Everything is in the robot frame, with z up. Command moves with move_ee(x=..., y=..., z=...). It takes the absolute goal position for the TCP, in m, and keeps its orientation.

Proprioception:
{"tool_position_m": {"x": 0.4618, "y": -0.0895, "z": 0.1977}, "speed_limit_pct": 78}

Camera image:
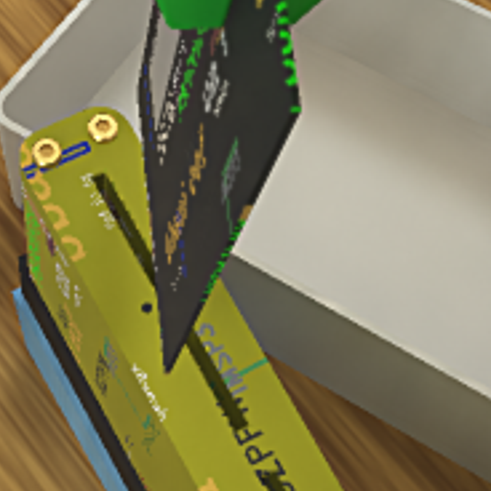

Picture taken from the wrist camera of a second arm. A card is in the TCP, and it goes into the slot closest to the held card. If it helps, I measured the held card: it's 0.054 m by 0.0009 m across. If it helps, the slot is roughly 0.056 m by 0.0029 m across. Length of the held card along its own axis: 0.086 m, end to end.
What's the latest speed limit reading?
78%
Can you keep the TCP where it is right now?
move_ee(x=0.4618, y=-0.0895, z=0.1977)
